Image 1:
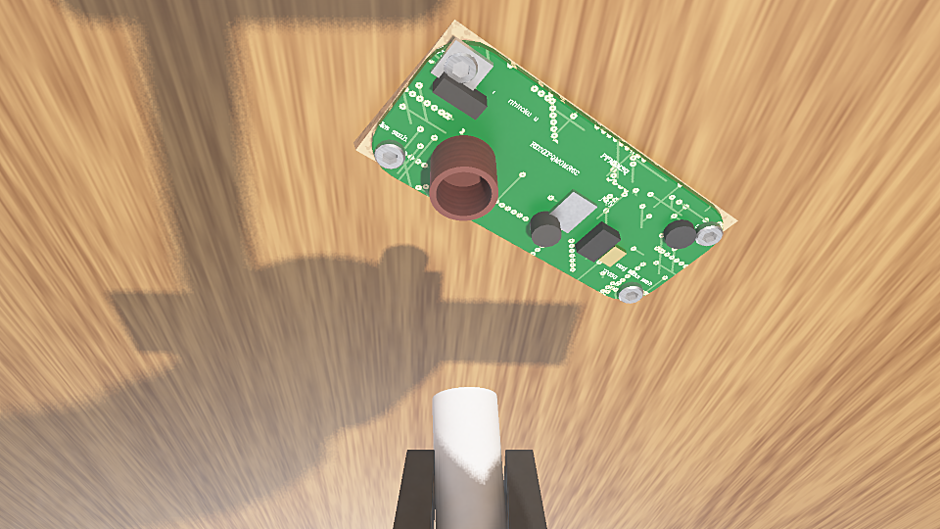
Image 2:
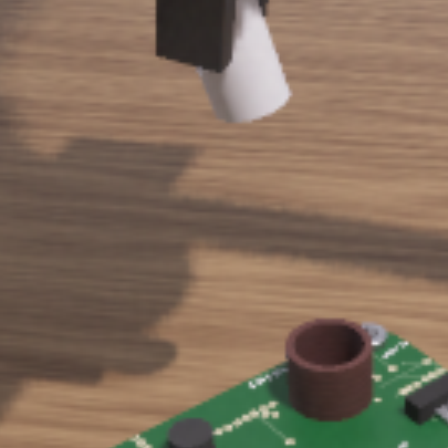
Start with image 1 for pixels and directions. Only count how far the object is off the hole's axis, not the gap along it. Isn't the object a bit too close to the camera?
No

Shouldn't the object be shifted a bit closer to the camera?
Yes

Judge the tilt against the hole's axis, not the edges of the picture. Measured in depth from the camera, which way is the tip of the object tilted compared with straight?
Toward the camera

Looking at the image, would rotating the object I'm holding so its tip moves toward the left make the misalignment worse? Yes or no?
Yes

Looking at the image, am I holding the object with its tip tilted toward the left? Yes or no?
Yes

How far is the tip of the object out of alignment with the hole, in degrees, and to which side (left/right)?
2 degrees, left
